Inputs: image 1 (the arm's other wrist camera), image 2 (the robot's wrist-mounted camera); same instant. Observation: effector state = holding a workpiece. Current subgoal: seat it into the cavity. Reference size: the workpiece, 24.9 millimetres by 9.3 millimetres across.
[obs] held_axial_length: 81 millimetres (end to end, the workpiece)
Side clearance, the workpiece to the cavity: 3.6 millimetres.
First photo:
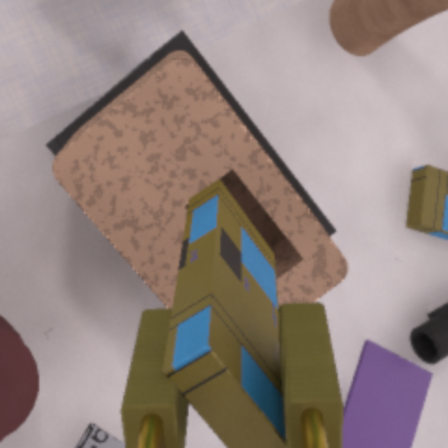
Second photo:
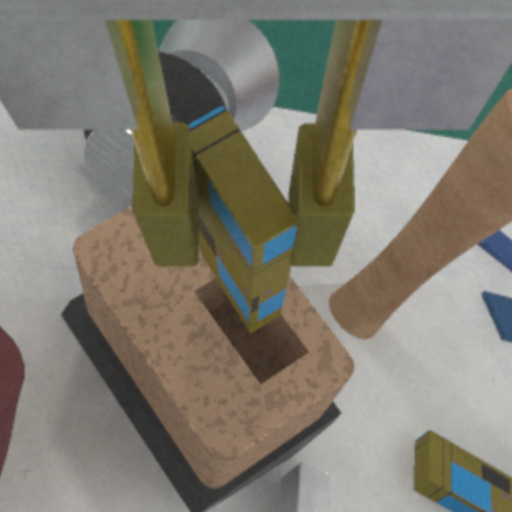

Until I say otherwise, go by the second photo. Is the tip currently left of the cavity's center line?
Yes
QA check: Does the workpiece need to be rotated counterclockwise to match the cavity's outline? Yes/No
Yes
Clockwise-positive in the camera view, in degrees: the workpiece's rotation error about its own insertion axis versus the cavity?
3°
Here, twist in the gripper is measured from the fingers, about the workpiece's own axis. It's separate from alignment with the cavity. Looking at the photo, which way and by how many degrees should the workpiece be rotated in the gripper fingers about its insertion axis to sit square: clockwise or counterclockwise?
clockwise, 32°
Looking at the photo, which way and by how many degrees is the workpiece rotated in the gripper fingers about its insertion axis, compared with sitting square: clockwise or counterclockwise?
counterclockwise, 32°
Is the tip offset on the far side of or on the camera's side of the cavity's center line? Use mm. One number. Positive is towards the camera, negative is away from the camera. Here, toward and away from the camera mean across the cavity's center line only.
-4.4
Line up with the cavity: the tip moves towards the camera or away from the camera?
Towards
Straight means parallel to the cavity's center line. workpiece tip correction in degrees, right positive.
-3
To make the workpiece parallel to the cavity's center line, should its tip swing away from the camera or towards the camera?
Towards
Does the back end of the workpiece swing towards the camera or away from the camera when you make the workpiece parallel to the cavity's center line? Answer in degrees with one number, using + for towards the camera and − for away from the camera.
-10
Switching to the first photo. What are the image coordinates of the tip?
[232, 226]
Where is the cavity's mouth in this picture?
[244, 233]
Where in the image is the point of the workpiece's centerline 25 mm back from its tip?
[231, 268]
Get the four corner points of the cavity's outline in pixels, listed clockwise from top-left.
[184, 207], [232, 168], [303, 259], [256, 295]
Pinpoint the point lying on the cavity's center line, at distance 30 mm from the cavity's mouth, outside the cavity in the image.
[255, 264]
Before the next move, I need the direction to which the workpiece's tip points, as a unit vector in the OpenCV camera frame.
[0.03, -0.44, 0.90]
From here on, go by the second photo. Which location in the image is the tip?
[240, 284]
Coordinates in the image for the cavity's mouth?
[251, 321]
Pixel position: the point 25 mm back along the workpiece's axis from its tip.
[240, 260]
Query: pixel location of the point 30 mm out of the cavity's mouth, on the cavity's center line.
[262, 280]
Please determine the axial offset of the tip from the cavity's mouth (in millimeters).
13.1
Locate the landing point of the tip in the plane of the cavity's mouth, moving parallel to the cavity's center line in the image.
[236, 302]
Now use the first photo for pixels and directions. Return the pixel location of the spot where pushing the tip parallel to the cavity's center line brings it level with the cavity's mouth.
[229, 214]
